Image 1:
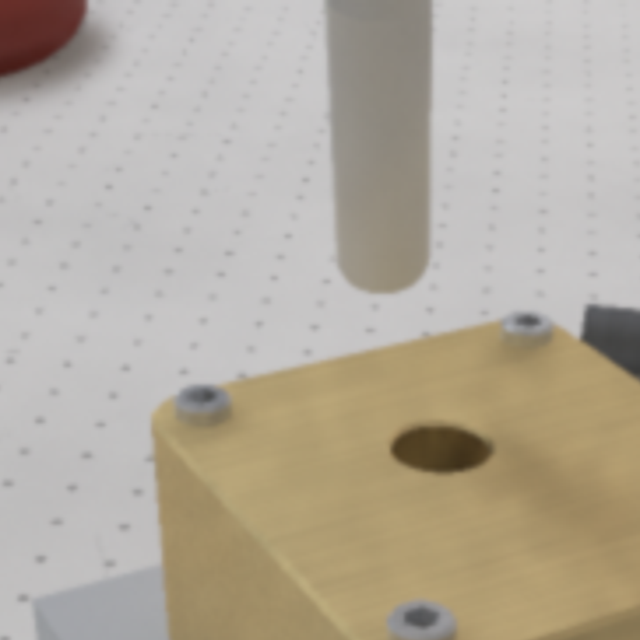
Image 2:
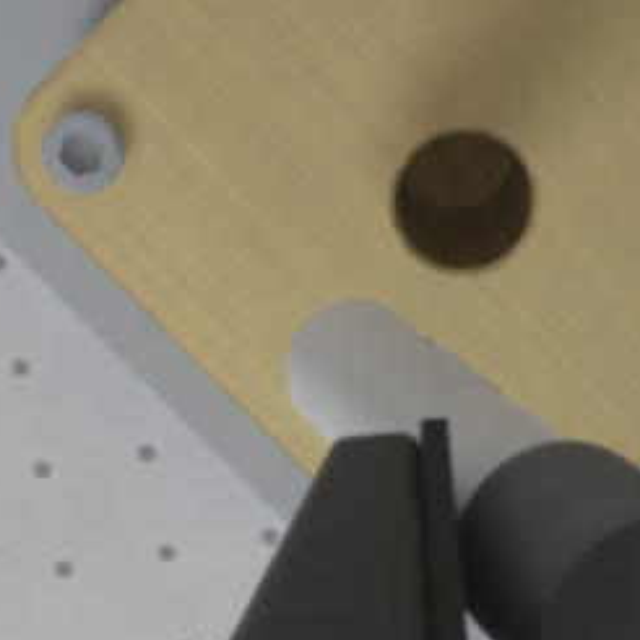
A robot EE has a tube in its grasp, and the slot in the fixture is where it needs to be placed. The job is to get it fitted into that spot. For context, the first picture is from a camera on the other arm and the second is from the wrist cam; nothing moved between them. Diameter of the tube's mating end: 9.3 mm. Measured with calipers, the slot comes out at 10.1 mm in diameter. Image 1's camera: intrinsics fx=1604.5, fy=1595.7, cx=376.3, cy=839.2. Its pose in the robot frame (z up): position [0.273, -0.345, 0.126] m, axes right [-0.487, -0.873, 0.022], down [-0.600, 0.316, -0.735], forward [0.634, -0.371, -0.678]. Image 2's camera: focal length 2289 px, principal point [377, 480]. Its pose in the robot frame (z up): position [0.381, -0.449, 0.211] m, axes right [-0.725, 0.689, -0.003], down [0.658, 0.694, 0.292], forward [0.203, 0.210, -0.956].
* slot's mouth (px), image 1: [440, 446]
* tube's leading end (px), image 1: [383, 266]
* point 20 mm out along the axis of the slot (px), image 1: [451, 252]
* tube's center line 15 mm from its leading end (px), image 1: [380, 130]
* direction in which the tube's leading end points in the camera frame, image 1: [0.02, 0.54, 0.84]
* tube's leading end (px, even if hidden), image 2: [348, 363]
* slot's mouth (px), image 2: [464, 202]
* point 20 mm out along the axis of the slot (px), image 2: [474, 257]
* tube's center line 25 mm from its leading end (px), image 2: [453, 456]
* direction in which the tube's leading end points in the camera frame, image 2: [-0.25, -0.26, 0.93]
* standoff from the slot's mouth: 1.43 cm
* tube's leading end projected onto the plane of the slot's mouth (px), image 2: [351, 316]
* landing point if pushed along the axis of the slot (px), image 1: [379, 398]
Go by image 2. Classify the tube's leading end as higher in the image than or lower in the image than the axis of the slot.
lower
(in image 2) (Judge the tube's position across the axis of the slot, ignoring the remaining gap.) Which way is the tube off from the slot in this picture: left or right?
left
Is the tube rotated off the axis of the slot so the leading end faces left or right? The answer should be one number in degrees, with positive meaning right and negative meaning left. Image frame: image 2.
-14.8
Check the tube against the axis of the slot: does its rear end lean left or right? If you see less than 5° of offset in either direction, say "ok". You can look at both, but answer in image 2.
right
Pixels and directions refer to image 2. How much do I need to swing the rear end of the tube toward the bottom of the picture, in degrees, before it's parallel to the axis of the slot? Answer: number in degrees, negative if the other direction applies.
1.4
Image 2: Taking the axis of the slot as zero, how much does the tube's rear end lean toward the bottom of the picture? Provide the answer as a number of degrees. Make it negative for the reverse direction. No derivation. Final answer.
-1.4
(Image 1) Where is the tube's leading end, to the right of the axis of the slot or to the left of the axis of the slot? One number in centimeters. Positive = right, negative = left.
-0.65
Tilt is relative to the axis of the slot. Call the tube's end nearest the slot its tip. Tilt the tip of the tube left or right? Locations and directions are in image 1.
Left
